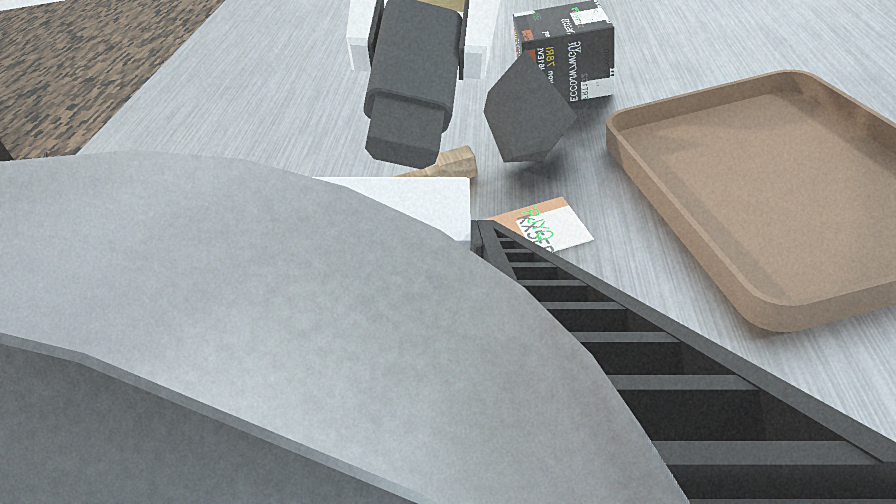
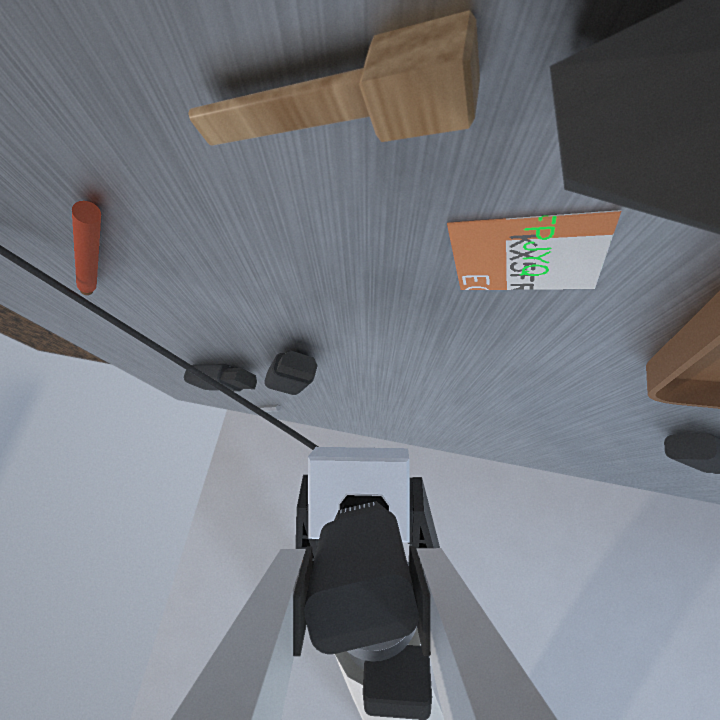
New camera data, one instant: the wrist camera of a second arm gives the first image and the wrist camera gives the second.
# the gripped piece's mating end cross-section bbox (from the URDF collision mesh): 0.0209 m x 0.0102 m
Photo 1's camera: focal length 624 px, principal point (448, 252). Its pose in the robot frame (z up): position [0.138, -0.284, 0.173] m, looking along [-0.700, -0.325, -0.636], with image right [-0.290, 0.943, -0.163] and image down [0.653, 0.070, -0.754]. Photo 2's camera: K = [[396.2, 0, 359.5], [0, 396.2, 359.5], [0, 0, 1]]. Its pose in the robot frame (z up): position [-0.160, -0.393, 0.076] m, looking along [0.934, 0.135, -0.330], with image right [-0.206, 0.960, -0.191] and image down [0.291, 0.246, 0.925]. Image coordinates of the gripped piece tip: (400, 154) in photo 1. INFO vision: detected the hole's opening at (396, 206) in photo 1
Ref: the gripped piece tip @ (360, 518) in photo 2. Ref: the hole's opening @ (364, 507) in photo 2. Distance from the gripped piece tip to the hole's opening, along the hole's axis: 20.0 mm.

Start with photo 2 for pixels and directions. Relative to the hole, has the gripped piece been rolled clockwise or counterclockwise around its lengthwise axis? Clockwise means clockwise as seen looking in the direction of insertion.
Counterclockwise
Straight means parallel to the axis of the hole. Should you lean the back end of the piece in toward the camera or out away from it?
away
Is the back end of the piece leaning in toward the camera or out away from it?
toward
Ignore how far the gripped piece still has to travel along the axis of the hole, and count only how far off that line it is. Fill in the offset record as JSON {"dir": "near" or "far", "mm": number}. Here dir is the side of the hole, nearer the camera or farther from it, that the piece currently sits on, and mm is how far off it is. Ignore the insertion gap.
{"dir": "near", "mm": 3.7}
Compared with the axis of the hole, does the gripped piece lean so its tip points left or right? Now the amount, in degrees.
Left, 5°
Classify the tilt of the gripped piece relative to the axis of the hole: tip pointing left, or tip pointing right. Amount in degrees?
Left, 5°
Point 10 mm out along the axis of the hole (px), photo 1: (397, 175)
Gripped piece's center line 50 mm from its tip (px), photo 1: (420, 35)
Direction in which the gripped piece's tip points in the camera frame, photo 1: [-0.09, 0.87, -0.49]
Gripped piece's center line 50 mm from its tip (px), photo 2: (361, 597)
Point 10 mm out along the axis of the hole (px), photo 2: (362, 517)
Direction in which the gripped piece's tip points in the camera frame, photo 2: [0.00, 0.01, 1.00]
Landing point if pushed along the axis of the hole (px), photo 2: (364, 499)
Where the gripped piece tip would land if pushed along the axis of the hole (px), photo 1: (398, 213)
